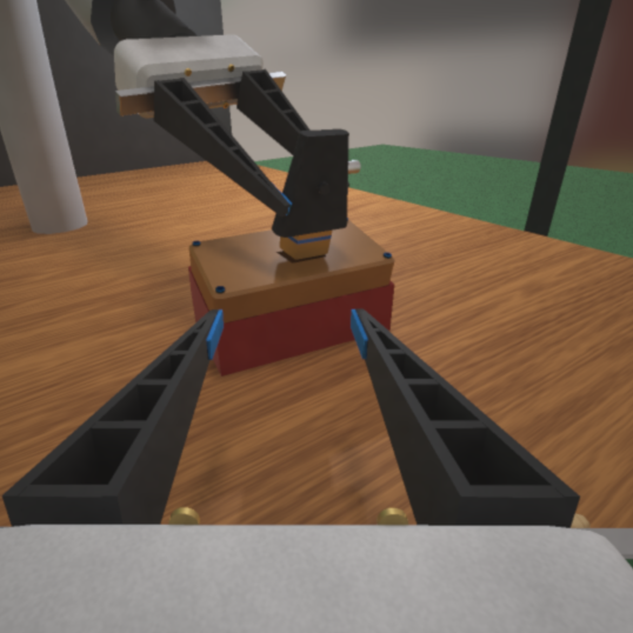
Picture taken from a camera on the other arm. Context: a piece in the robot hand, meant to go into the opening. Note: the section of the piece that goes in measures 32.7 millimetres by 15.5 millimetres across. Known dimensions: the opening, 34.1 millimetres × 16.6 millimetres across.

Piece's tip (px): [306, 250]
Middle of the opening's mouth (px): [304, 253]
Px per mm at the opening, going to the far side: 0.8
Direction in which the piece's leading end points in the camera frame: [-0.09, 0.76, 0.65]
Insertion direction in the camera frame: [-0.03, 0.79, 0.61]
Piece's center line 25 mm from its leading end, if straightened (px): [309, 215]
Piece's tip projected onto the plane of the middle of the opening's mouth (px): [305, 255]

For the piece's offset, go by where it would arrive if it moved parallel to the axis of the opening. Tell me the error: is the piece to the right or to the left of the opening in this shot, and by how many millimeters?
To the right, 1.3 millimeters

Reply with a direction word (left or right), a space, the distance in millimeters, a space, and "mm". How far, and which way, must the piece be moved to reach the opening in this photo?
left 1.3 mm

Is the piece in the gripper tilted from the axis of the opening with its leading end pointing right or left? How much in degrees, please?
4 deg left

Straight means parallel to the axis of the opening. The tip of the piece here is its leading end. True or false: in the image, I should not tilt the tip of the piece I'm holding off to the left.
True
